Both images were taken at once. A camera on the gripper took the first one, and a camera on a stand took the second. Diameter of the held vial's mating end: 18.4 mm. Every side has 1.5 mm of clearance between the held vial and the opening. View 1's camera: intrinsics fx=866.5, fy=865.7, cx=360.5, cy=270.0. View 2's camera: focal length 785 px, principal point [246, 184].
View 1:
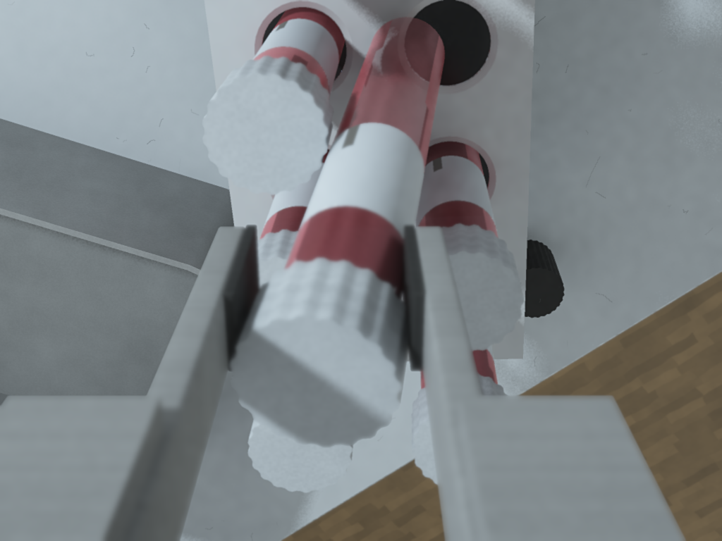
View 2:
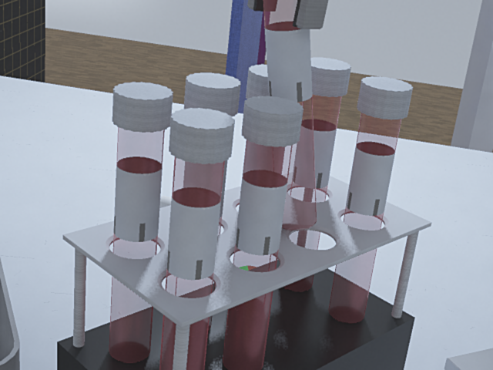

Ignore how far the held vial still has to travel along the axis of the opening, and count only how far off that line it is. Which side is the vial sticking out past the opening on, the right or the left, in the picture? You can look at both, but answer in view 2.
left
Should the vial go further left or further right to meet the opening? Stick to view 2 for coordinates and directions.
right
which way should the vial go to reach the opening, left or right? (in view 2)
right
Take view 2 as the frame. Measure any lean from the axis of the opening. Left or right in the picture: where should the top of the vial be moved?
Right
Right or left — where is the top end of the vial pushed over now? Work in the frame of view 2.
It is pushed over to the left.
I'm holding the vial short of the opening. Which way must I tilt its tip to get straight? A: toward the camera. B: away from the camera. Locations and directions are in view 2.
A
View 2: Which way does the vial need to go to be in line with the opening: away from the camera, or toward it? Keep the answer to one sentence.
It needs to go toward the camera.
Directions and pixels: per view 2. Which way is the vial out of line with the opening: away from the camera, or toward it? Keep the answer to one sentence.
It is out of line away from the camera.
